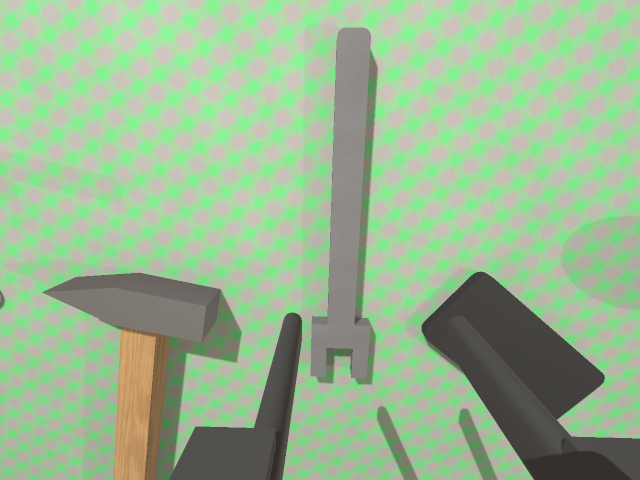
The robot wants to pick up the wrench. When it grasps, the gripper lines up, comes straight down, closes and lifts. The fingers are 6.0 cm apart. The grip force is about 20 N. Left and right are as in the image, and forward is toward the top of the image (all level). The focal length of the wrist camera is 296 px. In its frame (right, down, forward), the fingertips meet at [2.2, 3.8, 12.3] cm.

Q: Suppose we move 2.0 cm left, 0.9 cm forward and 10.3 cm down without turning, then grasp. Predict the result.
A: It's held firmly, and lifts cleanly.

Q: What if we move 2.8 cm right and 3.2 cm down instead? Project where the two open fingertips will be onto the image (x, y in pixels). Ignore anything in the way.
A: [361, 297] and [477, 299]

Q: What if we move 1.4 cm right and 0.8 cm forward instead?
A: [335, 313] and [482, 316]

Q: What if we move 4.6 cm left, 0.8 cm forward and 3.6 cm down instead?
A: [221, 277] and [334, 279]
